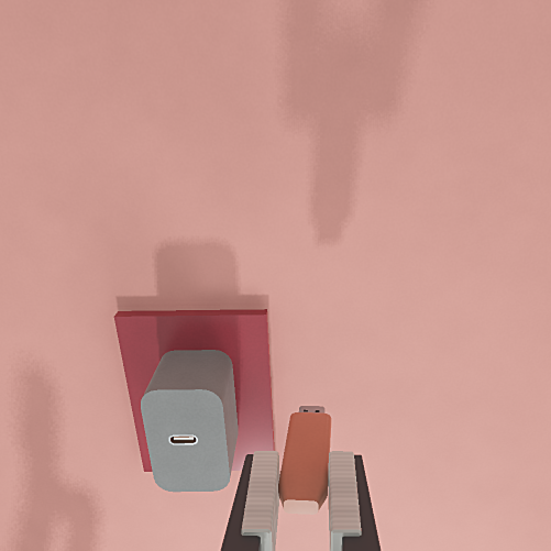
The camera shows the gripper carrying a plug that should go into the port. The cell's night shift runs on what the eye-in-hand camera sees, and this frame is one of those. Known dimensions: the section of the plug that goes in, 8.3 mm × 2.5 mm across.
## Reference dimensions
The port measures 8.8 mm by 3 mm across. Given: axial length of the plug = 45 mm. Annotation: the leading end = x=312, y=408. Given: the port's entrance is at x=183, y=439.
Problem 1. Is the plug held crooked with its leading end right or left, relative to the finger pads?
Right
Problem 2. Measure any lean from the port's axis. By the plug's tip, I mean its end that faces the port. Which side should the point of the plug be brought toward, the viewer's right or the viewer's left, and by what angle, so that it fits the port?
The viewer's left, 4°
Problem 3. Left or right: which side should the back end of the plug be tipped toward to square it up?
Right
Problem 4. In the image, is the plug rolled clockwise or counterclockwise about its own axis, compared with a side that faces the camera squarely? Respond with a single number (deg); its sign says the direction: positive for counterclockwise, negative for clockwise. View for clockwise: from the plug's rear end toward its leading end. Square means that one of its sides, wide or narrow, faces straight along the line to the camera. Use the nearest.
+6
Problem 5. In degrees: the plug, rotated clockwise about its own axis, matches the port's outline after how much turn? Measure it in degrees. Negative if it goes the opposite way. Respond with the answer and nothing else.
0
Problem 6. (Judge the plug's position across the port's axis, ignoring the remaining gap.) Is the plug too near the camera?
Yes
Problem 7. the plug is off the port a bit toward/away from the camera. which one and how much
toward, 22.6 mm
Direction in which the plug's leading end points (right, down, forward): [0.06, -0.48, 0.87]
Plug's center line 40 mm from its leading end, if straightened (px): x=314, y=492
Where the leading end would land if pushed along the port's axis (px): x=312, y=401
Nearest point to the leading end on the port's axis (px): x=180, y=447
